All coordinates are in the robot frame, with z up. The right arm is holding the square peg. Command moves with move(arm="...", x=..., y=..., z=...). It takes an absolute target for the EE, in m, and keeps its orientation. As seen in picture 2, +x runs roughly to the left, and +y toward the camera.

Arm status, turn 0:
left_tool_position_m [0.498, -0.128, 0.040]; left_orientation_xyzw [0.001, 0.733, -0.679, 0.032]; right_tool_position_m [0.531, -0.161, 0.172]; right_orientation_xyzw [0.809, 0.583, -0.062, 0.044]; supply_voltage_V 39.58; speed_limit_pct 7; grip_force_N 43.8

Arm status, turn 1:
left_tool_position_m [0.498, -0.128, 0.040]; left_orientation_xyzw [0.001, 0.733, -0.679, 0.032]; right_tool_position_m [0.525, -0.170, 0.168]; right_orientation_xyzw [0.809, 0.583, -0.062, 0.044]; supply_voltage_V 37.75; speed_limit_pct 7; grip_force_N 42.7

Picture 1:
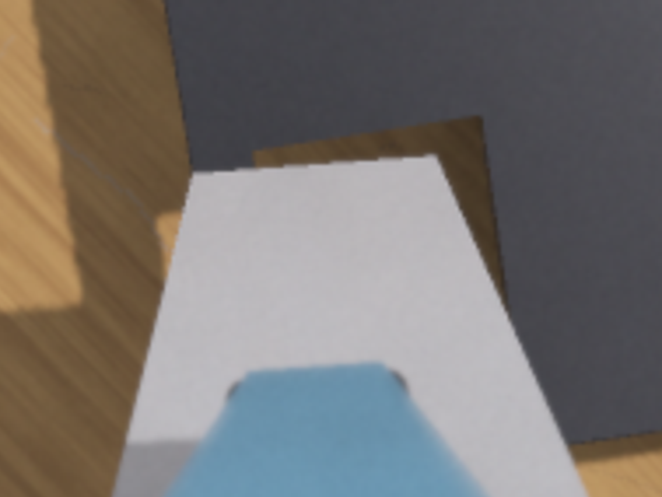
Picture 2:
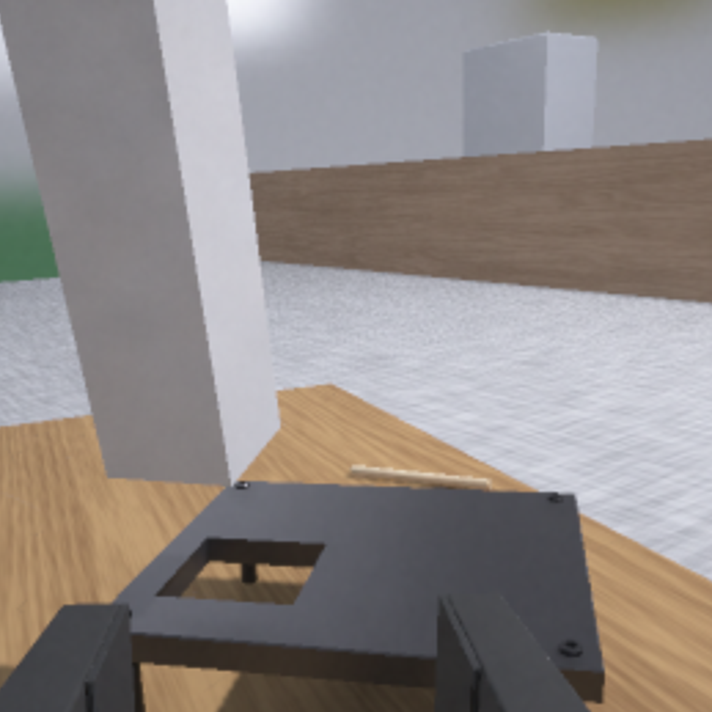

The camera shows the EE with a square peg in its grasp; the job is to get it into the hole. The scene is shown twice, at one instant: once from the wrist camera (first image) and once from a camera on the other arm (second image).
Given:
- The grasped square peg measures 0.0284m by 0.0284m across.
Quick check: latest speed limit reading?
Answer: 7%
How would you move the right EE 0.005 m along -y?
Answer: move(arm="right", x=0.525, y=-0.175, z=0.168)
